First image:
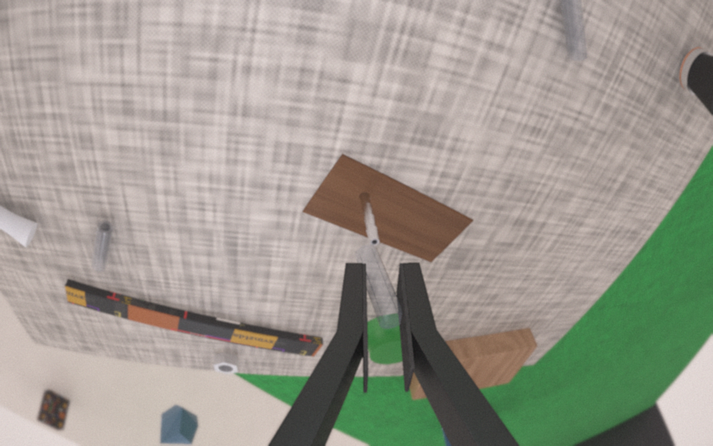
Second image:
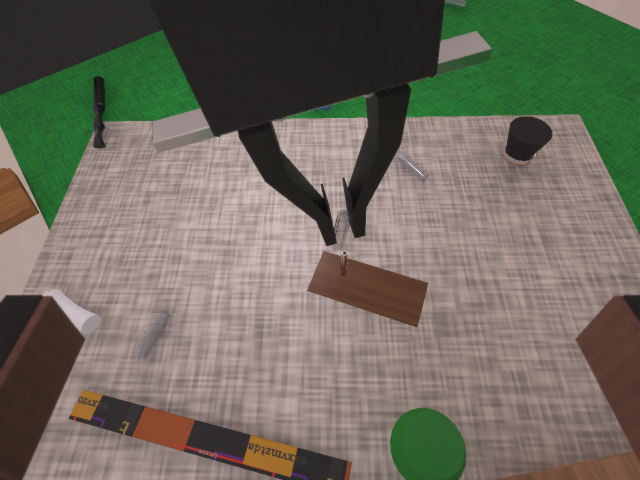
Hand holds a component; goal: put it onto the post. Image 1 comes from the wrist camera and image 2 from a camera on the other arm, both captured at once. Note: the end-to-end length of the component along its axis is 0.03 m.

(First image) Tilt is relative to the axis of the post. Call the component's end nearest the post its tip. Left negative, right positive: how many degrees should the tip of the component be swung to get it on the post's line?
7°
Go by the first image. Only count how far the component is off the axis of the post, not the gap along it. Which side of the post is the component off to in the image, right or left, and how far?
Left, 4 mm
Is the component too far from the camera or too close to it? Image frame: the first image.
Too close to the camera, by 3 mm.
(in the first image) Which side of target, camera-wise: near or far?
Near.
